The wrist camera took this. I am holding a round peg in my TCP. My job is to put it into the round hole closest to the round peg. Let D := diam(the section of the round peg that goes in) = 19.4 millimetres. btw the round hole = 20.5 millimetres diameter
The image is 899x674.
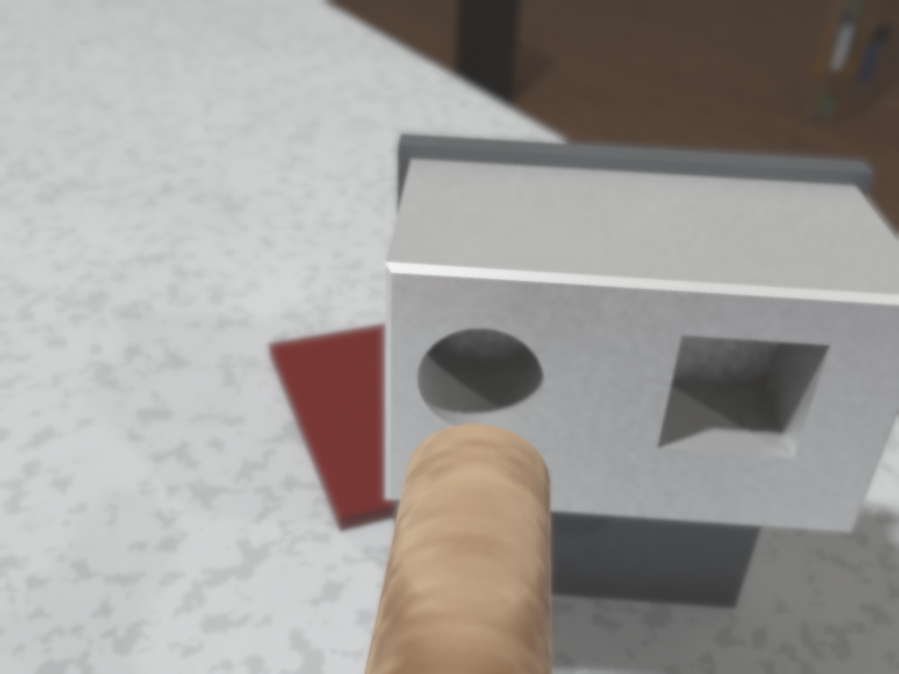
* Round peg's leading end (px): [477, 482]
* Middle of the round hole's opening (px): [480, 381]
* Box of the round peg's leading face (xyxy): [406, 424, 550, 536]
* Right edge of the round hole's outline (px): [543, 384]
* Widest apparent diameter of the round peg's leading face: 145 px
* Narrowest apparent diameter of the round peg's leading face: 111 px
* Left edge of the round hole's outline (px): [417, 378]
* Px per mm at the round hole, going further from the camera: 5.0
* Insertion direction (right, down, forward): [0.06, -0.54, 0.84]
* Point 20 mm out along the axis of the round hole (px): [476, 463]
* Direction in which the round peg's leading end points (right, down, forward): [0.09, -0.51, 0.86]
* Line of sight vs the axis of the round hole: 36°

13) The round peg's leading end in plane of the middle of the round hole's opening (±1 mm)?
No
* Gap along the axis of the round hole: 28.0 mm
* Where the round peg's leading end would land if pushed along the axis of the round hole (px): [483, 363]
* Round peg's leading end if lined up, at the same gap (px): [474, 502]

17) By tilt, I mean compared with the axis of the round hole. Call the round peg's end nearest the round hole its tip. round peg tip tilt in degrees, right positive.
2

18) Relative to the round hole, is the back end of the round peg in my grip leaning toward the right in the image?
No

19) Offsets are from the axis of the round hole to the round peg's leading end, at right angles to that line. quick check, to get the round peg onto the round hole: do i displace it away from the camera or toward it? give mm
away from the camera, 3.6 mm

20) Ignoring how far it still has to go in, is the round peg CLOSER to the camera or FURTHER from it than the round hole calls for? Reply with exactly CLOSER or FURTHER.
CLOSER

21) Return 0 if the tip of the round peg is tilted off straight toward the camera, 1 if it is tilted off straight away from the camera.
1

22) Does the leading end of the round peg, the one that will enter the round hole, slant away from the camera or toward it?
away

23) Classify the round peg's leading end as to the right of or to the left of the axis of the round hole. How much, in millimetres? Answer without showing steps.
Right, 0.3 mm
